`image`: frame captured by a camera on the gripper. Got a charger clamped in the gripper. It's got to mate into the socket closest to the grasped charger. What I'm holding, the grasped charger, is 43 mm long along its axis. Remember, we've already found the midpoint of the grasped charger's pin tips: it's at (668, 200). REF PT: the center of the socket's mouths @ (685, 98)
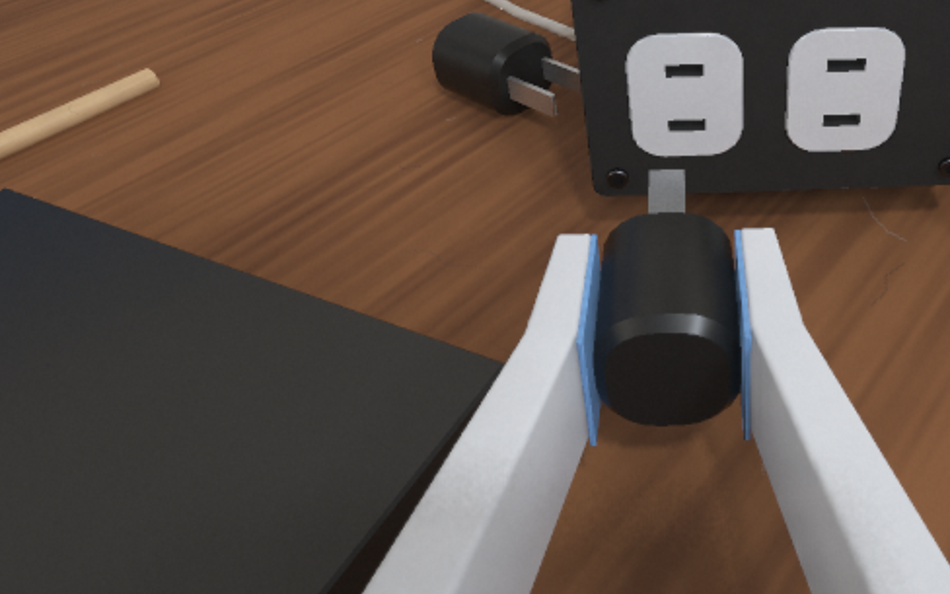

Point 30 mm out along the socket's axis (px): (687, 190)
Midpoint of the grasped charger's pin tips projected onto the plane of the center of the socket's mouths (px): (669, 133)
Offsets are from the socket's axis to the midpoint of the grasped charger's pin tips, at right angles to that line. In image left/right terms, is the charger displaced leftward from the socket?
Yes
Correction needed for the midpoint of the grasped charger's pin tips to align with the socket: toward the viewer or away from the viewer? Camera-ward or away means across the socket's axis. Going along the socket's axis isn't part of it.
Toward
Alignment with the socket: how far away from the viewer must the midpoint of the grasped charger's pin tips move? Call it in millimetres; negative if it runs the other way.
-8
